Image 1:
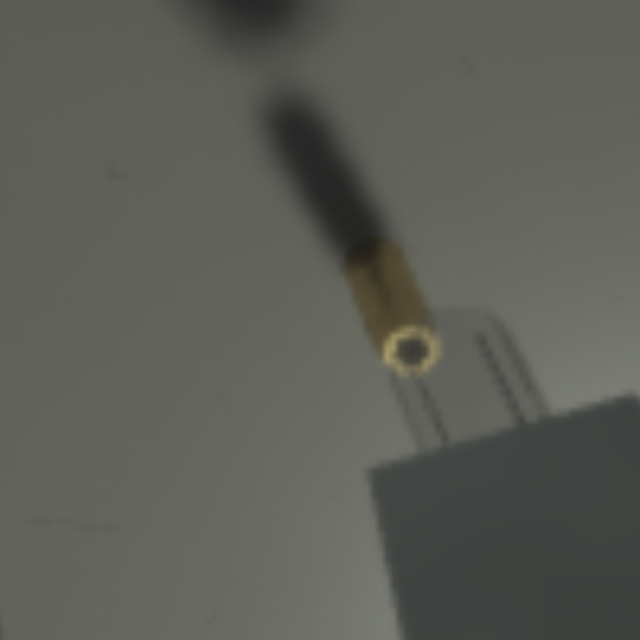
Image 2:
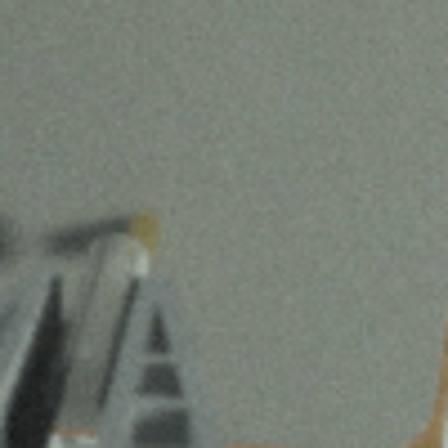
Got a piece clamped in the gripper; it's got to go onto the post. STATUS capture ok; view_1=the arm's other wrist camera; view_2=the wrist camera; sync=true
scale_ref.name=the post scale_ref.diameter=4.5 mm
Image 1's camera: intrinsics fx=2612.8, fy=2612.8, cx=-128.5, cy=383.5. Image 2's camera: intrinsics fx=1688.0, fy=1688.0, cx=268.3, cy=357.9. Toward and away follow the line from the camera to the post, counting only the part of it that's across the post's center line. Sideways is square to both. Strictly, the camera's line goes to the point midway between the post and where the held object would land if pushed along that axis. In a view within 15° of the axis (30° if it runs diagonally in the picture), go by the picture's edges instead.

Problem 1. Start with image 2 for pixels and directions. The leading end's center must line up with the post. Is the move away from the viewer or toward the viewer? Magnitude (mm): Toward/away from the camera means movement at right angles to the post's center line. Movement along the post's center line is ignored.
1 mm away
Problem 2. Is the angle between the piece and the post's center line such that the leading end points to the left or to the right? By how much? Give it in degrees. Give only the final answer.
0.1 degrees left
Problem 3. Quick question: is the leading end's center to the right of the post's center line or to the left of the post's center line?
Left
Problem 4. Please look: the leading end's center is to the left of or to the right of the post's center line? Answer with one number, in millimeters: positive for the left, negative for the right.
2
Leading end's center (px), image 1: (452, 362)
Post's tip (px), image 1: (411, 351)
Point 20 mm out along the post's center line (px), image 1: (474, 499)
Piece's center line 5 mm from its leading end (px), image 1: (468, 398)
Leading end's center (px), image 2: (117, 261)
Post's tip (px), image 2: (137, 258)
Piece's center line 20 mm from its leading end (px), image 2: (102, 317)
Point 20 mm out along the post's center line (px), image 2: (124, 311)
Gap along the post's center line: 7 mm
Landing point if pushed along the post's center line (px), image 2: (121, 245)
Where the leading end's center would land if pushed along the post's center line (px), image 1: (431, 316)
